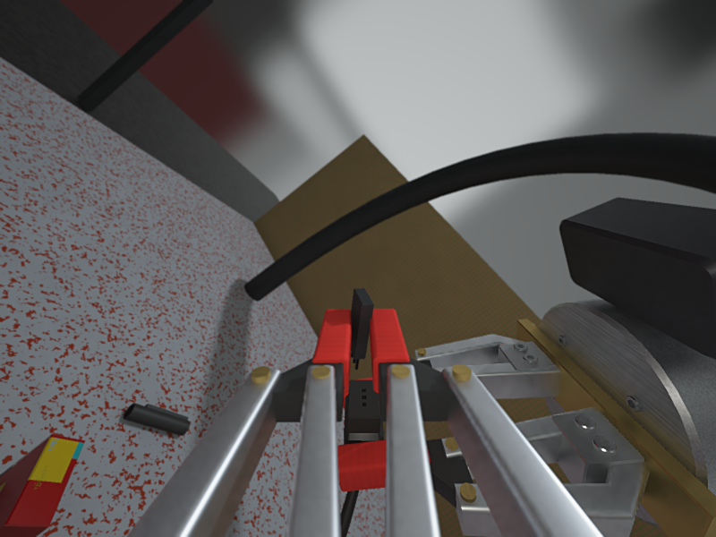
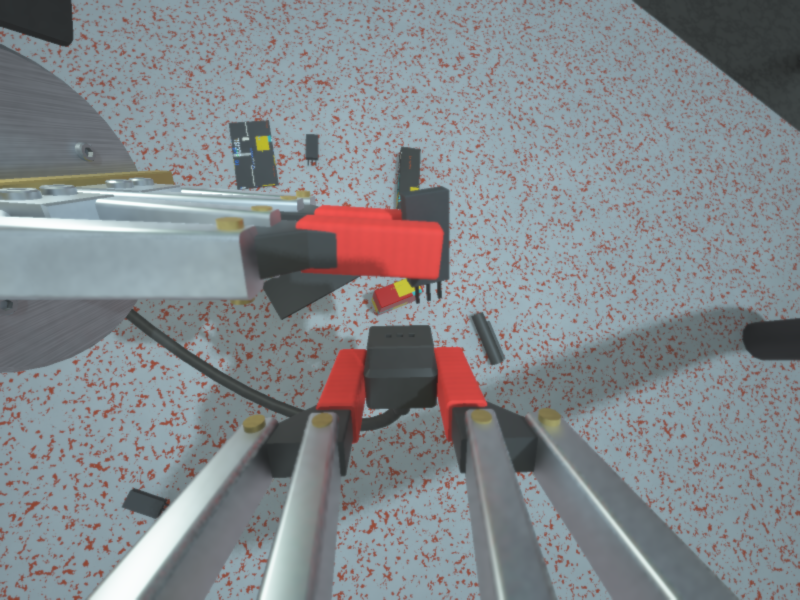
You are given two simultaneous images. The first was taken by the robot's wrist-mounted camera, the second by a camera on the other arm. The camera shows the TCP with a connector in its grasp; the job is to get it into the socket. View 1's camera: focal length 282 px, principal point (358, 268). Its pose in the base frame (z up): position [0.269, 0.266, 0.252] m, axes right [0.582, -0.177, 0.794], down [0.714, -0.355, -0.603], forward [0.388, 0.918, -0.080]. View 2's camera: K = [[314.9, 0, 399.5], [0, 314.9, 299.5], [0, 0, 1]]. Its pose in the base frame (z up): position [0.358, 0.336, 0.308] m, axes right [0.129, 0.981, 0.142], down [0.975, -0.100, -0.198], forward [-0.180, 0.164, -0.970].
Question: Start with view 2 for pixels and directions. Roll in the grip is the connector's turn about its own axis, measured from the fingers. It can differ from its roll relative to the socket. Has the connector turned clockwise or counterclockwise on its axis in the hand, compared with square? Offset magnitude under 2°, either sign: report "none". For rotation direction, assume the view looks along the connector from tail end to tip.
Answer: counterclockwise

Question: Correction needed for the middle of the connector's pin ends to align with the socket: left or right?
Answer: left

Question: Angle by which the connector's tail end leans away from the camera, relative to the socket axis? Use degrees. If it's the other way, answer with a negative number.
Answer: -6

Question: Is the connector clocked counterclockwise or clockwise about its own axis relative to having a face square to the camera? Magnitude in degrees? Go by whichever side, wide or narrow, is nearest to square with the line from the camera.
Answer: counterclockwise, 20°

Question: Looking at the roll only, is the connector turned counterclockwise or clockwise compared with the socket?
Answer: counterclockwise

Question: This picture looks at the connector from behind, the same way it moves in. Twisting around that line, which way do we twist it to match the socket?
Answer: Clockwise.

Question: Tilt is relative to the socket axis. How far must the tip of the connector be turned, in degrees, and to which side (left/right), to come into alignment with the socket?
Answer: 3 degrees, left

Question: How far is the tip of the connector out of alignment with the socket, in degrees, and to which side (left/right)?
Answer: 3 degrees, right

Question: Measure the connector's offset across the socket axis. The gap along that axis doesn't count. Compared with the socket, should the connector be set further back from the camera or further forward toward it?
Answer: Further forward

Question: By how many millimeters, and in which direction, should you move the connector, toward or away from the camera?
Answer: 5 mm toward the camera
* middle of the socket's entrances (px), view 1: (363, 396)
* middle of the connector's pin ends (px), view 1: (354, 362)
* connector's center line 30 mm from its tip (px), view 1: (362, 300)
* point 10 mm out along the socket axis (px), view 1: (364, 377)
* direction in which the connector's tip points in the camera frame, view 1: [-0.12, 0.90, 0.42]
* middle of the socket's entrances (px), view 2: (400, 335)
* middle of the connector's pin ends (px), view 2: (428, 300)
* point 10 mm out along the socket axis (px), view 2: (399, 305)
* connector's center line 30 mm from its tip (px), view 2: (424, 199)
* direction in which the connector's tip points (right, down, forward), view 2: [0.08, 0.84, 0.53]
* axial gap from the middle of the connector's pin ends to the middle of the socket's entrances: 10 mm
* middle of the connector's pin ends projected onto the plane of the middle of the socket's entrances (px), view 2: (428, 327)
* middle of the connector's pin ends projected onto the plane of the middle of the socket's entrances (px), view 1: (353, 380)

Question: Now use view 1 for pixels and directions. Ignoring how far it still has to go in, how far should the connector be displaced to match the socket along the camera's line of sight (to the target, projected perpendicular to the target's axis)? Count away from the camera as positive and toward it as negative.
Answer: -9 mm

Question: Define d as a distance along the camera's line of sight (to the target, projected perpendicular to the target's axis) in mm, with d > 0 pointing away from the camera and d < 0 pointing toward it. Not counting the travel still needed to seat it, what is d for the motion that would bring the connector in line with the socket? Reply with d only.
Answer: -9
